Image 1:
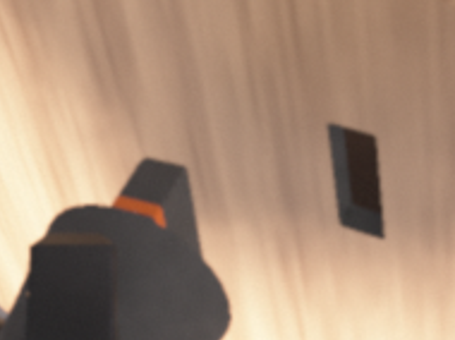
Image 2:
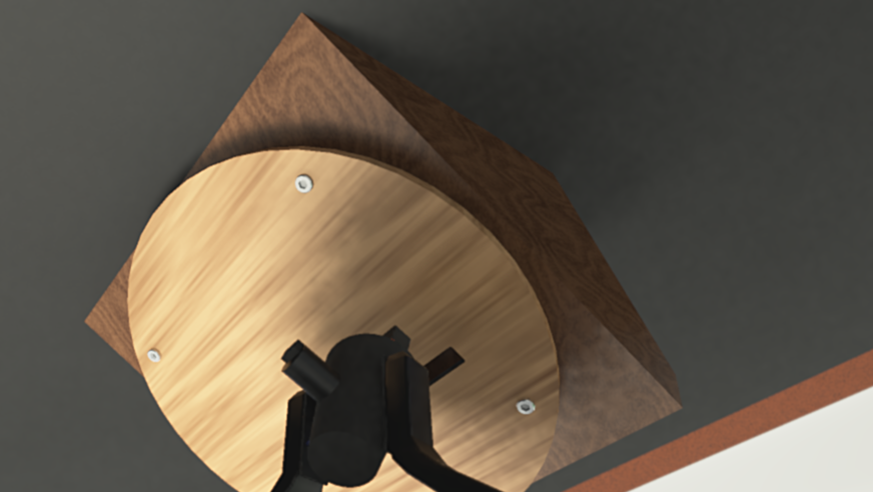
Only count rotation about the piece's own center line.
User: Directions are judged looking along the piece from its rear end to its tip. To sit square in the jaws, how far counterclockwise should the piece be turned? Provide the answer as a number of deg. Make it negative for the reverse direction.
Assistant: -14

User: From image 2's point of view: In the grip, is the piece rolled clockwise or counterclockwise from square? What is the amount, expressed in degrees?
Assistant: 14 deg counterclockwise

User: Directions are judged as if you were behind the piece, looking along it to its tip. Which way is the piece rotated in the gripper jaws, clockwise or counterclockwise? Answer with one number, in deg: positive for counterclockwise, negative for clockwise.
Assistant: +14
